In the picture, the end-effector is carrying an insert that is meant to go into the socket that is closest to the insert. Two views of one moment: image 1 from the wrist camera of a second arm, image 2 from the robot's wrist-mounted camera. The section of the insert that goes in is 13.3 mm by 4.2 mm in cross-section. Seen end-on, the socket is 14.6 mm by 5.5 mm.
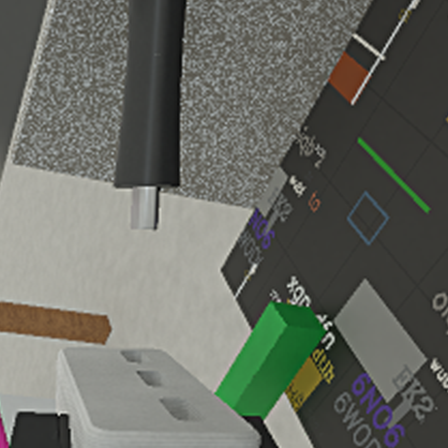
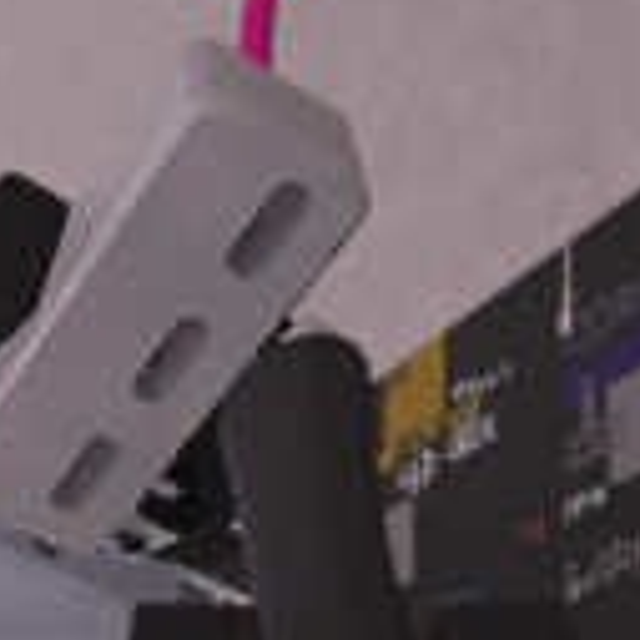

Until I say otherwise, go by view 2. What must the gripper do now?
It's lined up and straight, so push it straight in.
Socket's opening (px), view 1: (135, 356)
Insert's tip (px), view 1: (143, 229)
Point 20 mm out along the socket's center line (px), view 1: (140, 269)
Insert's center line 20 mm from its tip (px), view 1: (149, 134)
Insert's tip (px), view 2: (286, 359)
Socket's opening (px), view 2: (268, 231)
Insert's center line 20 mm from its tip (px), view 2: (303, 466)
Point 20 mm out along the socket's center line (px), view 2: (281, 315)
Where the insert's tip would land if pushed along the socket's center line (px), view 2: (267, 233)
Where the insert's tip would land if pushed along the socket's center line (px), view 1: (135, 356)
